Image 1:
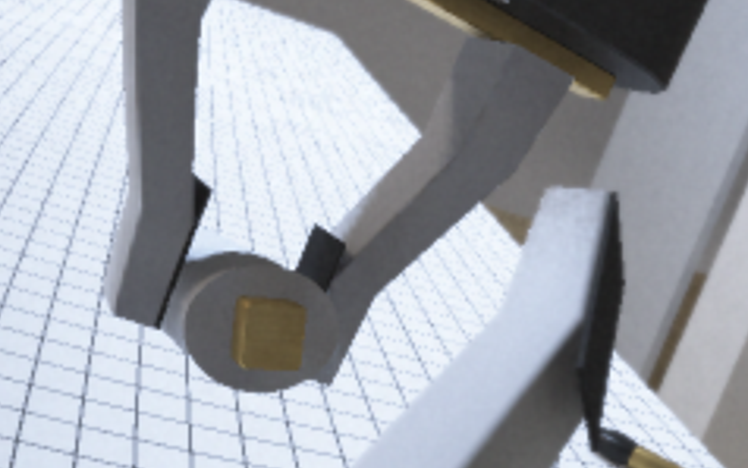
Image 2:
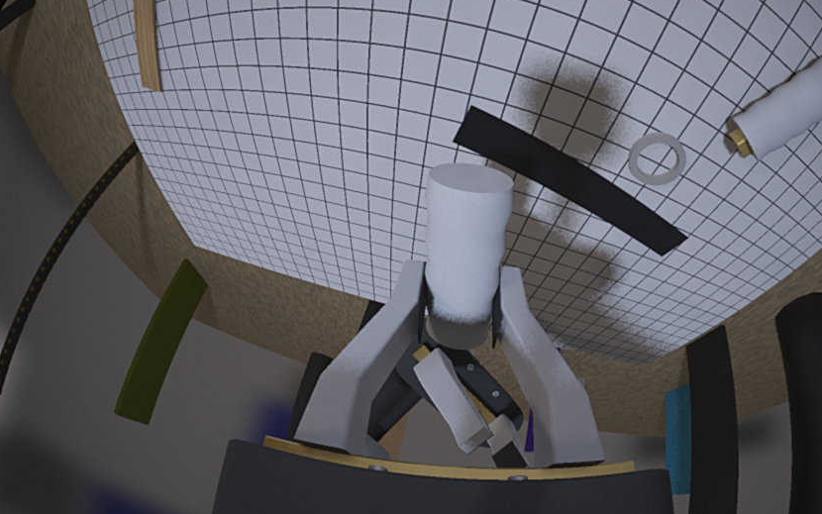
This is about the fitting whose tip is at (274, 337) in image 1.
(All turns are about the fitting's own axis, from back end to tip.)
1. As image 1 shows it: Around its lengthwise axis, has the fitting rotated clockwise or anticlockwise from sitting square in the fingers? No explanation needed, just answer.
Anticlockwise
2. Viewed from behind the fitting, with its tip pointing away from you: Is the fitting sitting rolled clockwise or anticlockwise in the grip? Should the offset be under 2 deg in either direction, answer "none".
Clockwise
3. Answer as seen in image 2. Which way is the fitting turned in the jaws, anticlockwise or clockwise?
Clockwise
